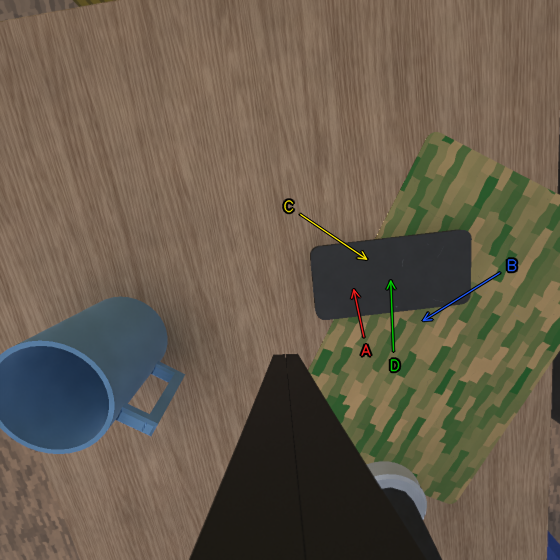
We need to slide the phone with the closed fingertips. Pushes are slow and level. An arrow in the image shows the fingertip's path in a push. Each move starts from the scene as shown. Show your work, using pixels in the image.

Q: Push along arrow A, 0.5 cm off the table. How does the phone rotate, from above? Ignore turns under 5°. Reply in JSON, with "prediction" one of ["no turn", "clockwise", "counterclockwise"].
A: Center of mass: (390, 275)
Path: (363, 337) to (353, 289)
Looking along the push, its line passes 3.6 cm left of the center of mass.
Pushing on the left turns it clockwise.
Answer: {"prediction": "clockwise"}

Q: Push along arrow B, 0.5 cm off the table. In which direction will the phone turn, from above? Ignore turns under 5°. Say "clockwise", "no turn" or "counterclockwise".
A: Center of mass: (390, 275)
Path: (499, 272) to (423, 320)
Looking along the push, its line passes 5.7 cm left of the center of mass.
Pushing on the left turns it clockwise.
Answer: clockwise
